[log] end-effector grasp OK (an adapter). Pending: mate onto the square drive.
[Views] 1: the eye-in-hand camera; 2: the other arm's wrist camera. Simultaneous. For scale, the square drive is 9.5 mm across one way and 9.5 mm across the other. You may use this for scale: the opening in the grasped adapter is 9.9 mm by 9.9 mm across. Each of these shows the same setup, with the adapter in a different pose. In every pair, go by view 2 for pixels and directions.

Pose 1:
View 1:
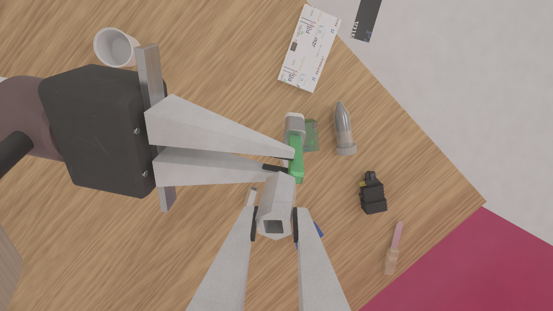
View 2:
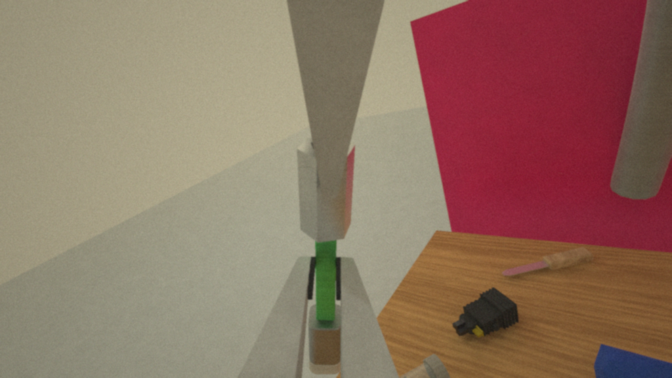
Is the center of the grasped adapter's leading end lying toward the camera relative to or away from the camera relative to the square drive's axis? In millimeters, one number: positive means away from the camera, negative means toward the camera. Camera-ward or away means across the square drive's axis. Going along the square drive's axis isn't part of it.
-9.6
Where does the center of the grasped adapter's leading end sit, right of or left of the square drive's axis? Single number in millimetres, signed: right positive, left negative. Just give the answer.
-0.1
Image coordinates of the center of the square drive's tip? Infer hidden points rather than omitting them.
(326, 227)
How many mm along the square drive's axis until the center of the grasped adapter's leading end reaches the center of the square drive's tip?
6.0 mm

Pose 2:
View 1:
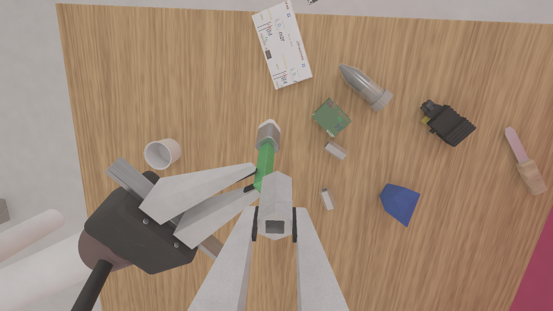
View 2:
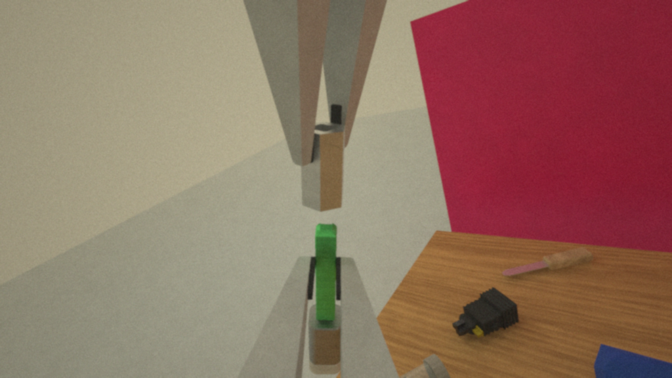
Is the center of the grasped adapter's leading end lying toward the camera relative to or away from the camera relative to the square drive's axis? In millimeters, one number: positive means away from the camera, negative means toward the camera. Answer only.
13.7
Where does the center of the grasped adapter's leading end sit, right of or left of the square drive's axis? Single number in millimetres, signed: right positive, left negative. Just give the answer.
-1.5
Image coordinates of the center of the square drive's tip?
(326, 227)
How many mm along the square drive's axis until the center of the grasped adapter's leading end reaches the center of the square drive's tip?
5.7 mm

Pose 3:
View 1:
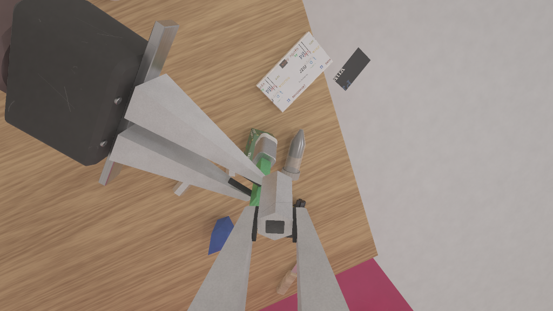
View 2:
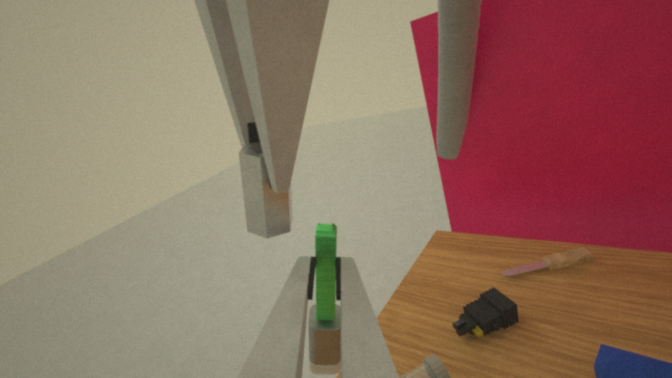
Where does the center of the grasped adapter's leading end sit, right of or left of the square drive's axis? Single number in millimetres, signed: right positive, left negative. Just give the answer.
-24.3
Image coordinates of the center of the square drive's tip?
(326, 227)
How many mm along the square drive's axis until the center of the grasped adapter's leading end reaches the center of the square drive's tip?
0.5 mm

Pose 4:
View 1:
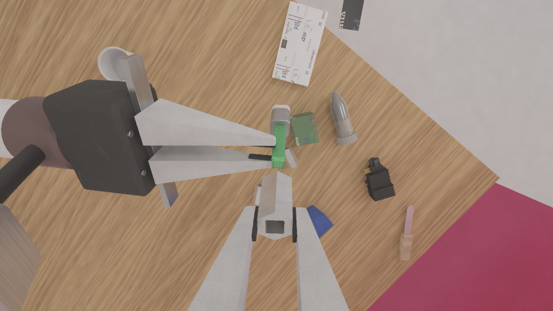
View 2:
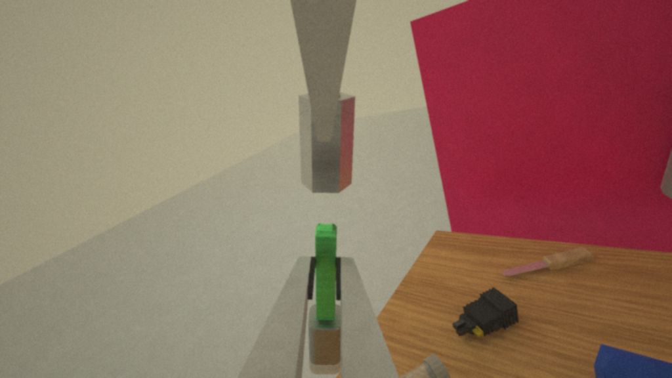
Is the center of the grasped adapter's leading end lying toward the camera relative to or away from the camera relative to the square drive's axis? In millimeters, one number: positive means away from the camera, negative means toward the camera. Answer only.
0.0
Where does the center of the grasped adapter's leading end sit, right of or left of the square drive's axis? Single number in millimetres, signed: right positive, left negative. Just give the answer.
0.0
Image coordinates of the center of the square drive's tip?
(326, 227)
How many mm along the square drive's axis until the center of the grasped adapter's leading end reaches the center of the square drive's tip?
21.2 mm

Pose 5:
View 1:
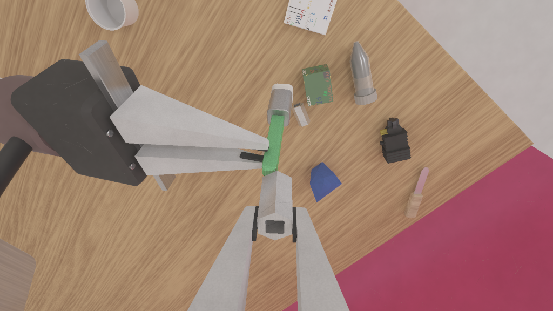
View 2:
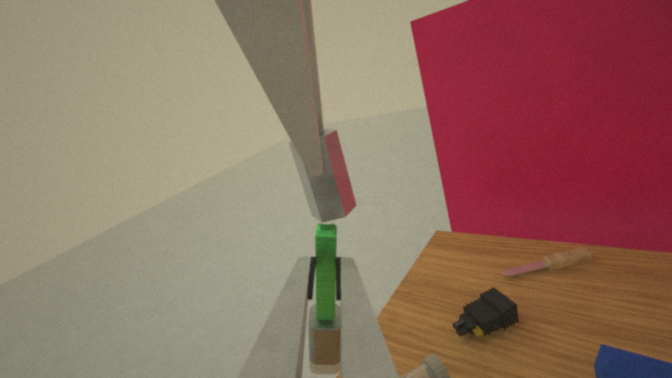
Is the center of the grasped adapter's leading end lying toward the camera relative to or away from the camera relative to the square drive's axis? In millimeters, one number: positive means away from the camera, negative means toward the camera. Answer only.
5.7
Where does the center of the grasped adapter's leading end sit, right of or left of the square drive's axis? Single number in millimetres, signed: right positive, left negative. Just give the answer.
3.6
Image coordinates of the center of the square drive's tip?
(326, 227)
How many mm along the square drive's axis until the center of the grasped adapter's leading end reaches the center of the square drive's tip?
4.9 mm

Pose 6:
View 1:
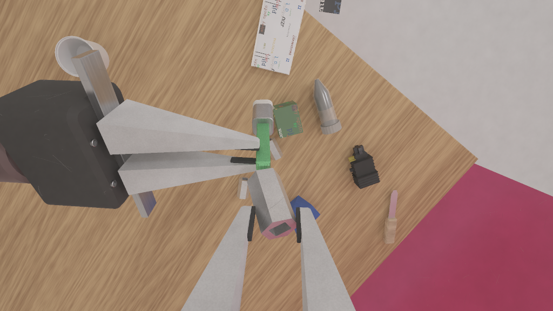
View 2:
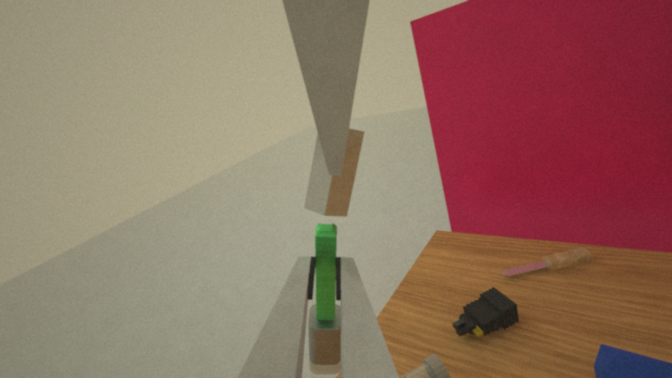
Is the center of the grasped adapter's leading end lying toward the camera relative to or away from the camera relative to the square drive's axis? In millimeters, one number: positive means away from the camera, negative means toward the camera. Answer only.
0.0
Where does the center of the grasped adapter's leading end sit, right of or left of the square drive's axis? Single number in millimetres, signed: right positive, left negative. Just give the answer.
0.1
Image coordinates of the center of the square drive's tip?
(326, 227)
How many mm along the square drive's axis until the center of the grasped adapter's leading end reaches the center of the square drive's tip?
9.0 mm
